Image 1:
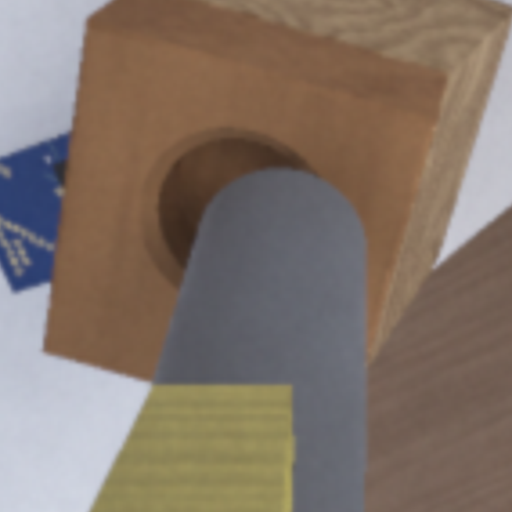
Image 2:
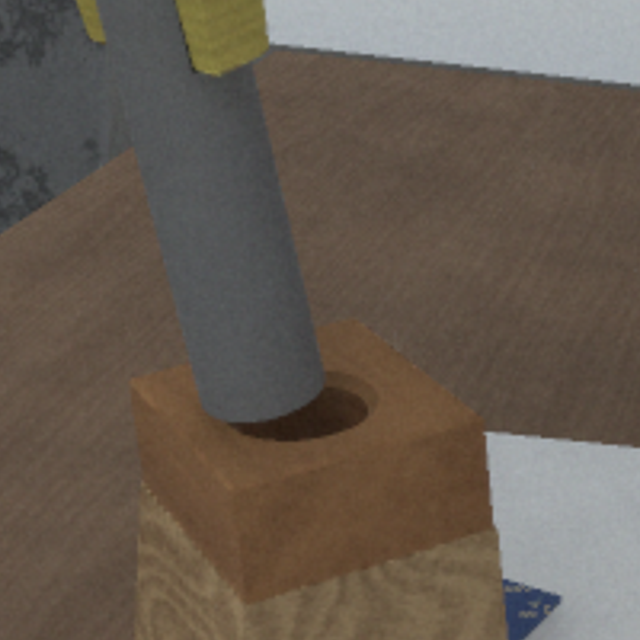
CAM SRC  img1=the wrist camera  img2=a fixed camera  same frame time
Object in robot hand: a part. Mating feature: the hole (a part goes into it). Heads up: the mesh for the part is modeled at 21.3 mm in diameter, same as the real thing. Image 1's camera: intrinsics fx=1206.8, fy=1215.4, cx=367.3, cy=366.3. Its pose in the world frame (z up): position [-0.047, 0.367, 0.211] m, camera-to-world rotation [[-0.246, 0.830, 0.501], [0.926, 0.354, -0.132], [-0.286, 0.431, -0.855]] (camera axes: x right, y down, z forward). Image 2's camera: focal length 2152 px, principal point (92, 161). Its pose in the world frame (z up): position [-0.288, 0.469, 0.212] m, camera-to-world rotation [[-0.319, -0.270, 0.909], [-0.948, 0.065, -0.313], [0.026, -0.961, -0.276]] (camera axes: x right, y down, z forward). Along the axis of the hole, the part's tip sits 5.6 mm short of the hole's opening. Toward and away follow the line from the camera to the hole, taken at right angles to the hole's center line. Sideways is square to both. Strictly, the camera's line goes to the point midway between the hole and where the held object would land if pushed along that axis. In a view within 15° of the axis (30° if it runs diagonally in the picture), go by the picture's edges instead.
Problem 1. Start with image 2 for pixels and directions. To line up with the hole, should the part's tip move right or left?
right
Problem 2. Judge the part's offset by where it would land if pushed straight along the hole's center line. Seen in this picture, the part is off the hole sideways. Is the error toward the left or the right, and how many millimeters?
Toward the left, 6.0 mm
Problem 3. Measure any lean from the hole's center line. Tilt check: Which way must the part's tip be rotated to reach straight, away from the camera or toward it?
The tip must be rotated 3.7° toward the camera.
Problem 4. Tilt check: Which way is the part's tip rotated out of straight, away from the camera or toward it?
The tip is rotated 3.7° away from the camera.
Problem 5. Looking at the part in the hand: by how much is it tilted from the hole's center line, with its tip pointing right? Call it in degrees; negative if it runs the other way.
+5.8
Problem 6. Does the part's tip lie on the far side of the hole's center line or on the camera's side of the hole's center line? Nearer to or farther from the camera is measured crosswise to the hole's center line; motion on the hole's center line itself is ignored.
camera's side
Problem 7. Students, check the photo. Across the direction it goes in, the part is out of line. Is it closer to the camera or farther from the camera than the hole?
Closer
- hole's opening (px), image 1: (236, 225)
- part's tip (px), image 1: (281, 249)
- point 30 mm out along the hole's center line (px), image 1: (178, 332)
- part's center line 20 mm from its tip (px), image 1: (270, 322)
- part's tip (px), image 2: (262, 388)
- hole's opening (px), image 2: (300, 404)
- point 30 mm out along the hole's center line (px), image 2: (281, 241)
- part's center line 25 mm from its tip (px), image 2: (230, 256)
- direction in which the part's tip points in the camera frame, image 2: [0.24, 0.89, 0.38]
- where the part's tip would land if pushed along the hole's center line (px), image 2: (266, 418)
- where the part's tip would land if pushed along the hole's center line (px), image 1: (289, 231)
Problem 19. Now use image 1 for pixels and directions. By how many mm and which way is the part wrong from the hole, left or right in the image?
6.5 mm right
